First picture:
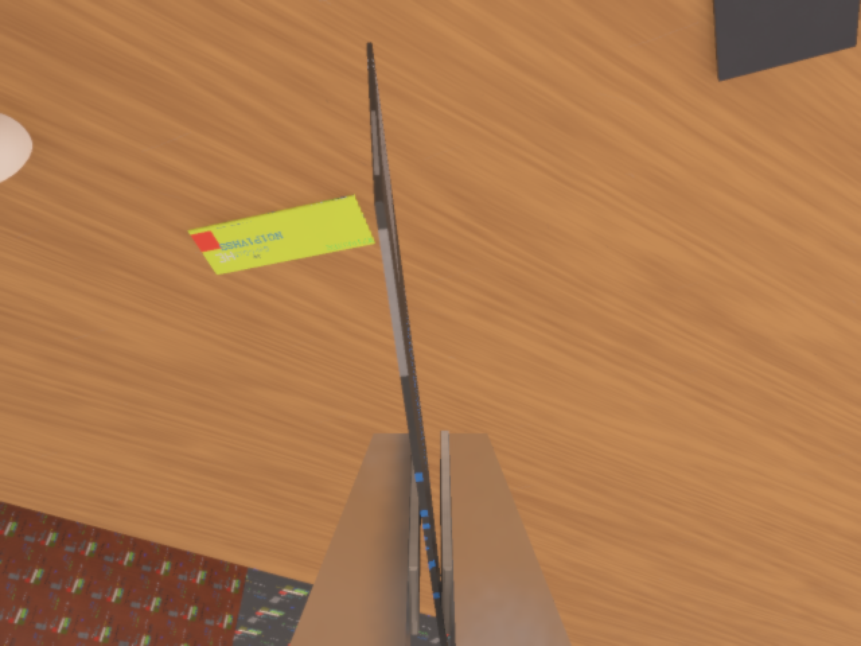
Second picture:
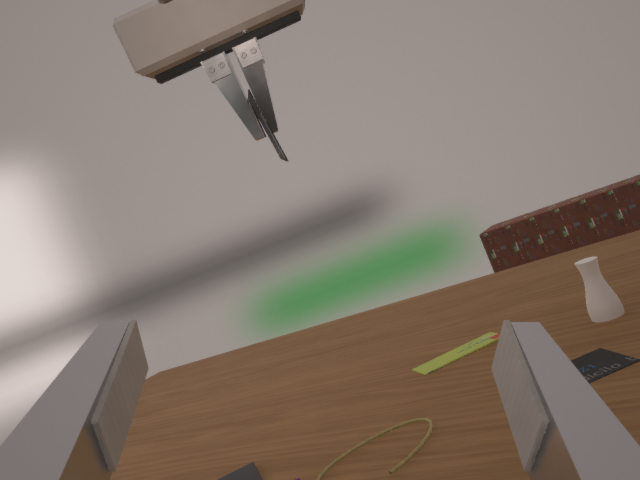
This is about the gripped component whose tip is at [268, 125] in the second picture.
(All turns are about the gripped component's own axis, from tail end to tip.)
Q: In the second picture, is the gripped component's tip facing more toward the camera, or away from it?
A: toward
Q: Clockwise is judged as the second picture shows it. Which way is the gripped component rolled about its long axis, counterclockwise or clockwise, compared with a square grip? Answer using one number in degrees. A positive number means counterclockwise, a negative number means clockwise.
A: 5
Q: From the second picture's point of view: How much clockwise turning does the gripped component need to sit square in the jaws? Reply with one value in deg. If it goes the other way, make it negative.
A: 5
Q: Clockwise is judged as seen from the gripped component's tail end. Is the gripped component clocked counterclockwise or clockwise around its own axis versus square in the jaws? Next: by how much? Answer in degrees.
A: clockwise, 5°
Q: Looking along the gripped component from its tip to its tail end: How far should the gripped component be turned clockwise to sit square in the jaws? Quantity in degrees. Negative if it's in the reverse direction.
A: 5
